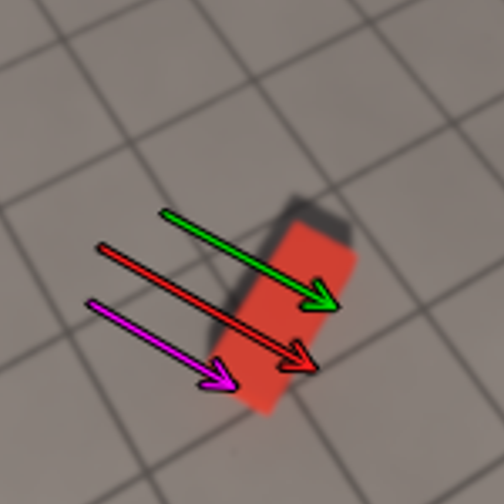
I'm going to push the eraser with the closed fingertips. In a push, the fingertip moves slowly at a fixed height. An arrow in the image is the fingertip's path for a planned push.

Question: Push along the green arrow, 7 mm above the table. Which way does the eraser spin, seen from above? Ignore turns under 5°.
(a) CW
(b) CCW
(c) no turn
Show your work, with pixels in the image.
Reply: The push goes from (164, 213) to (333, 307).
In the image, it goes mostly right.
The center of mass is at (282, 316).
The push's line passes above the center of mass.
Pushing right, above the center of mass, turns it clockwise.
Answer: a
